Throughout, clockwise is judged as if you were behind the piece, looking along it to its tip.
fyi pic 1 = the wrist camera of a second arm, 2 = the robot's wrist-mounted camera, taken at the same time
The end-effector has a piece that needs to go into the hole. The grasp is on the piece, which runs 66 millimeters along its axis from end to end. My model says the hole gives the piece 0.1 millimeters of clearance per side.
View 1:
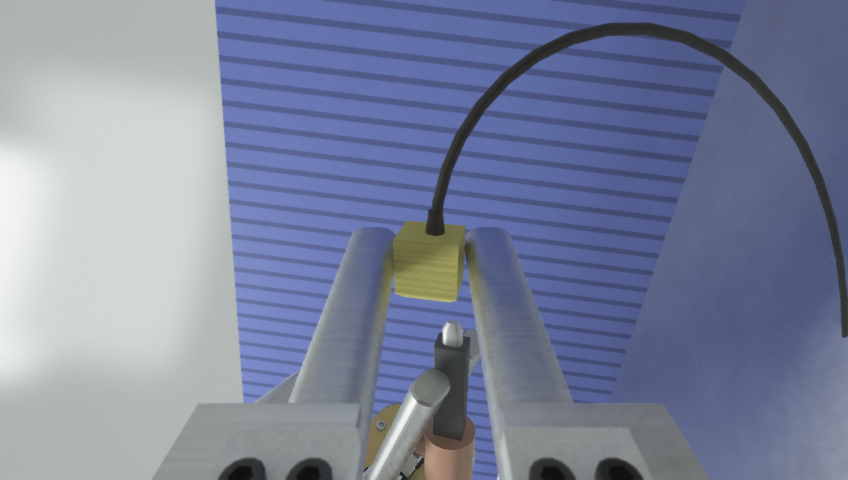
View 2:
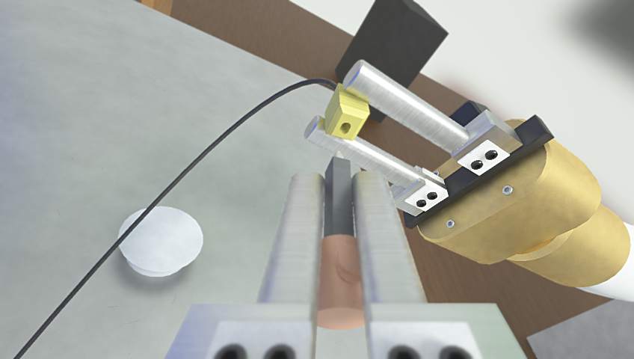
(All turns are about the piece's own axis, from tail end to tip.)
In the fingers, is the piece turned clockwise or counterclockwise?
clockwise
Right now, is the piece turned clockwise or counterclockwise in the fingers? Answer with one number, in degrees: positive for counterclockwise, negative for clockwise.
-21
